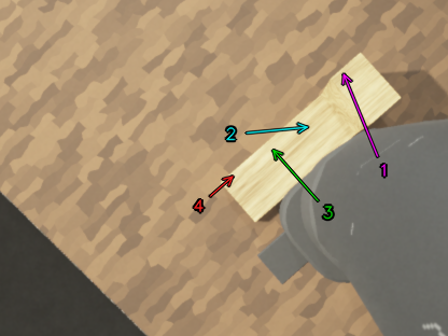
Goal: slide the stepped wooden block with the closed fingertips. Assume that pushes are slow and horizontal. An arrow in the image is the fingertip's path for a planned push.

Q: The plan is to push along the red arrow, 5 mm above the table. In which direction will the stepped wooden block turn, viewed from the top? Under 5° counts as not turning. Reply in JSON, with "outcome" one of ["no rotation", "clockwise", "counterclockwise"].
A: {"outcome": "no rotation"}
